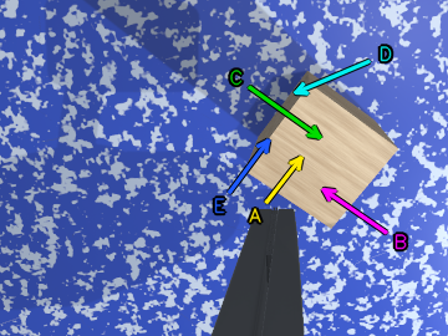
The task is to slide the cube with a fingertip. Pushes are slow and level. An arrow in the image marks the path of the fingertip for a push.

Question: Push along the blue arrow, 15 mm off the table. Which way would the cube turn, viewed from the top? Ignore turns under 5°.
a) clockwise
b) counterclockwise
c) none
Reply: a
